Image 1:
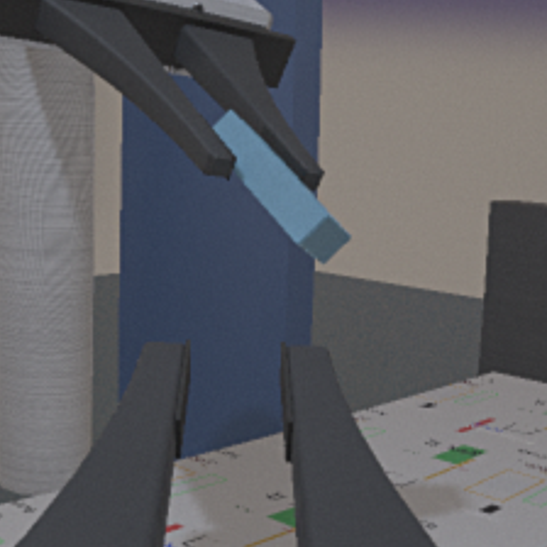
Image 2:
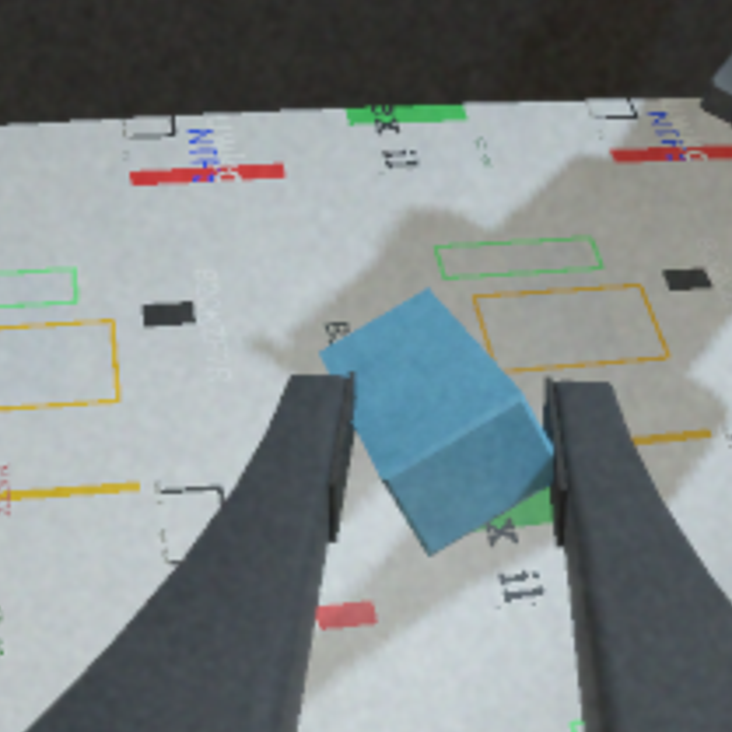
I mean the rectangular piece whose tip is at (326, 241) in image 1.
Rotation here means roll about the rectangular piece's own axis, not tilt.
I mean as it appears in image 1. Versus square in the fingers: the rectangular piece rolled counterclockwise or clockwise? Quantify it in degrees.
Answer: clockwise, 29.6°
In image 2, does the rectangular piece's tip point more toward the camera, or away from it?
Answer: away
